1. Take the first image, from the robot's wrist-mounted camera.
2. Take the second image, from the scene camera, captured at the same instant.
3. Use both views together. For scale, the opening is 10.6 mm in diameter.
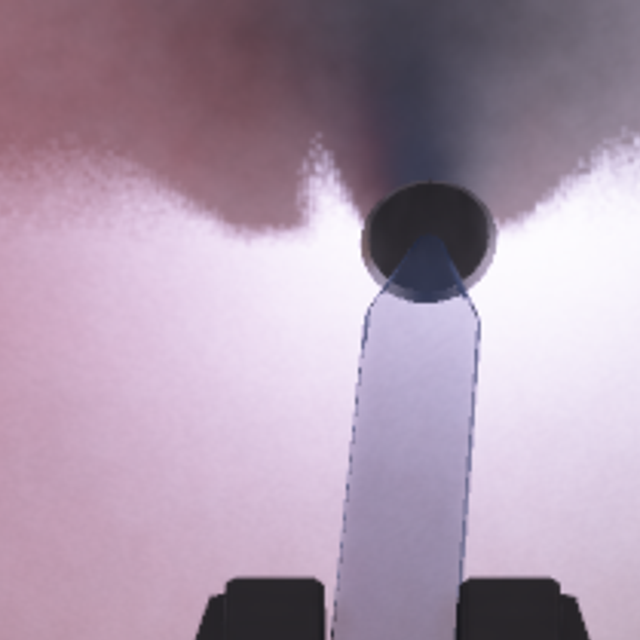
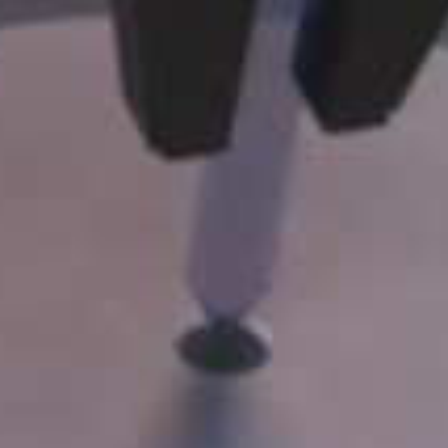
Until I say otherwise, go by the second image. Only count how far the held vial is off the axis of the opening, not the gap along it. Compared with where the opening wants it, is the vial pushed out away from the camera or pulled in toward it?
Pushed out
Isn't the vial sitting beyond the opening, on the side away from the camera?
Yes
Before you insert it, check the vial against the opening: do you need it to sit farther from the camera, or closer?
Closer
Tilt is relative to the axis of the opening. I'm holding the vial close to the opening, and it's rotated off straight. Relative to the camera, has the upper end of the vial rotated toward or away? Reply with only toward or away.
toward
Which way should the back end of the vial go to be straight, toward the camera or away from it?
Away from the camera, by 13°.
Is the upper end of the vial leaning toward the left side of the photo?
No
